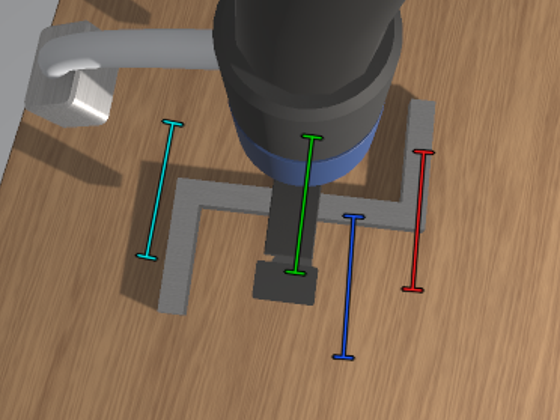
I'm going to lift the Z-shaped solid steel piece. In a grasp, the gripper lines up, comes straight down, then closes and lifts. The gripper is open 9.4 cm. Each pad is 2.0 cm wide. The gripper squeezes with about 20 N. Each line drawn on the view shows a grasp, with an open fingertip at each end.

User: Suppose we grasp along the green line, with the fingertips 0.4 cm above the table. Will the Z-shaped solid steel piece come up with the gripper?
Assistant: Yes
